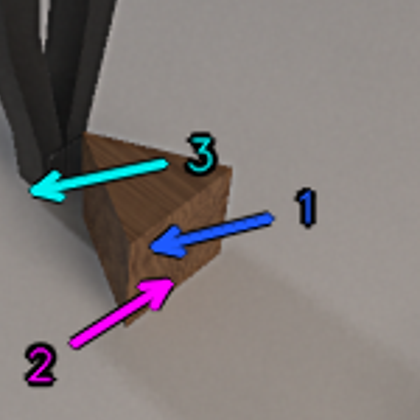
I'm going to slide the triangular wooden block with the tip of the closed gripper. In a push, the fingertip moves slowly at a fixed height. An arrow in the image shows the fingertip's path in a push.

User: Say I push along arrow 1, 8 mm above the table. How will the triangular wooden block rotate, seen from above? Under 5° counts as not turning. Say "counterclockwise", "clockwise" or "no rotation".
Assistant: clockwise
